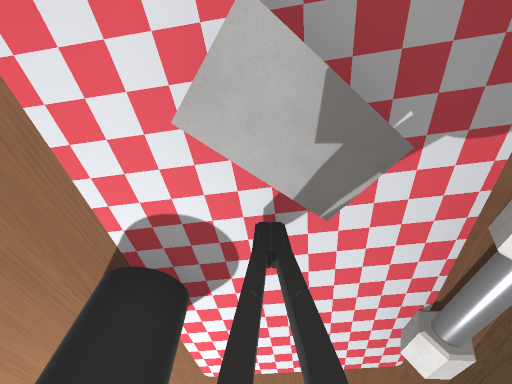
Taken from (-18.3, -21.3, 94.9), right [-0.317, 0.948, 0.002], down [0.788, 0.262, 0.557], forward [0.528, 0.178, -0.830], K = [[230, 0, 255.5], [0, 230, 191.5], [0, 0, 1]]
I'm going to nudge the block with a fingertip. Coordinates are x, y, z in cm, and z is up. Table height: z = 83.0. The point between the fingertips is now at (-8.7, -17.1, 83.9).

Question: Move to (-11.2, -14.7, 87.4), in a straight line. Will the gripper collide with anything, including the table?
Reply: No.

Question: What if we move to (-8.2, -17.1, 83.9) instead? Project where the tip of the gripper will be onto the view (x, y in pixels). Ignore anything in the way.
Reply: (267, 235)

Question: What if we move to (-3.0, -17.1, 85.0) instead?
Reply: (243, 294)
